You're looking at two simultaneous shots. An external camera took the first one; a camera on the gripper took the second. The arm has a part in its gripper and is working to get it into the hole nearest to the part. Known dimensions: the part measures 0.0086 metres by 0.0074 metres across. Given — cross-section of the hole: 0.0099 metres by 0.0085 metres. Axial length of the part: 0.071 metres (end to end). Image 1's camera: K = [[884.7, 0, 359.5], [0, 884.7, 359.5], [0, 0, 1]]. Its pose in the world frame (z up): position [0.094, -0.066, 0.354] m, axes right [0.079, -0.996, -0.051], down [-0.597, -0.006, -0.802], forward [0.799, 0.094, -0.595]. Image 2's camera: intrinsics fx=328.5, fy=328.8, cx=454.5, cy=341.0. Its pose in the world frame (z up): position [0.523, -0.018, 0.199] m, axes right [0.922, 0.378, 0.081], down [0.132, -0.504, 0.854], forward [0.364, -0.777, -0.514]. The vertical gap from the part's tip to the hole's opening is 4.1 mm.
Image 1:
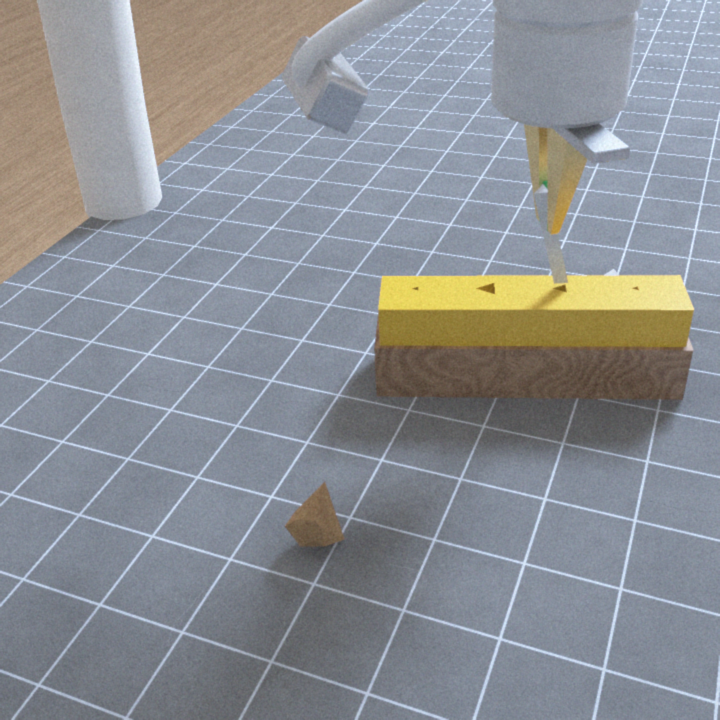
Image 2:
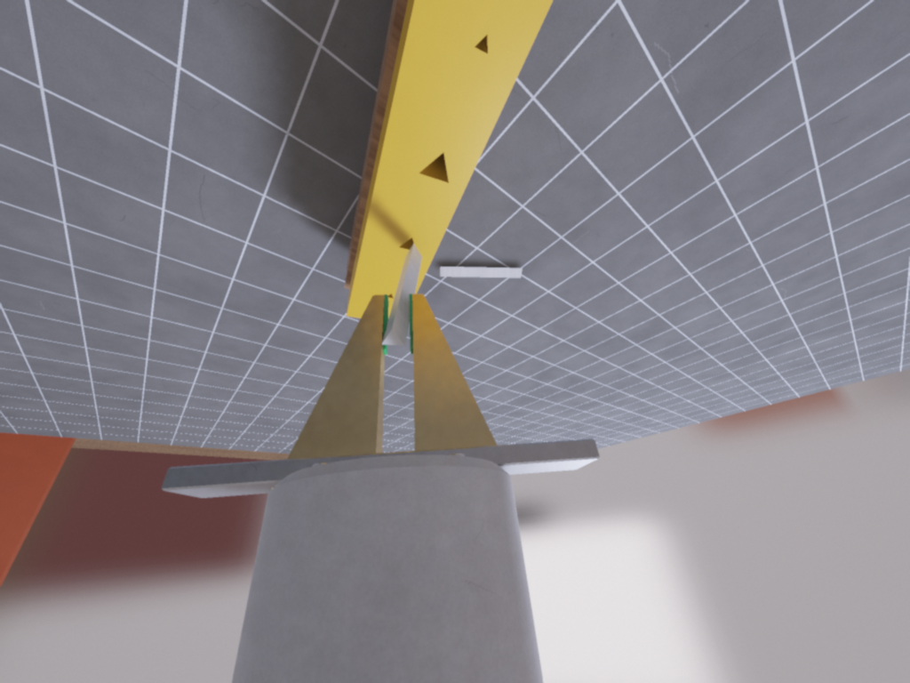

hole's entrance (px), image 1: [561, 288]
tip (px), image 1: [561, 280]
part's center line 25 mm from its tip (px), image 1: [555, 250]
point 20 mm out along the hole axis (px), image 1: [564, 259]
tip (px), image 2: [413, 252]
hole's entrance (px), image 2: [409, 245]
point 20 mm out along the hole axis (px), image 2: [409, 273]
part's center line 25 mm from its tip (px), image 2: [408, 276]
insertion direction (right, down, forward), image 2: [-0.08, -0.85, 0.51]
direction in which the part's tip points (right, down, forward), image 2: [0.01, -0.66, 0.75]
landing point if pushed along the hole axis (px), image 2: [413, 246]
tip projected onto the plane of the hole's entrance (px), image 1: [560, 286]

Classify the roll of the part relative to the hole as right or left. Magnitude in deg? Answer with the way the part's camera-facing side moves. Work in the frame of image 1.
18.5° right

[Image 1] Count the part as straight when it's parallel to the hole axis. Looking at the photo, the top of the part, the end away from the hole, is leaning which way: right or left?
left

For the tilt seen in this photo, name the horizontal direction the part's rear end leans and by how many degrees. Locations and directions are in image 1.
Left, 12.5°

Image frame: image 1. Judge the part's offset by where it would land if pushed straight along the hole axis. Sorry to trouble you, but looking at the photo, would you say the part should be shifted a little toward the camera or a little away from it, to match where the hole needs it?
toward

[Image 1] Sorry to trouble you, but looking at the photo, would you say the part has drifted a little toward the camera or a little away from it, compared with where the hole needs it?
away

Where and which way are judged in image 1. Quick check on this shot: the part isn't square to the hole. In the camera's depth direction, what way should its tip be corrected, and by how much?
Toward the camera, 14.0°

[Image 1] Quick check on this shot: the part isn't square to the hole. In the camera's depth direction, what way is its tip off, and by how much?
Away from the camera, 14.0°
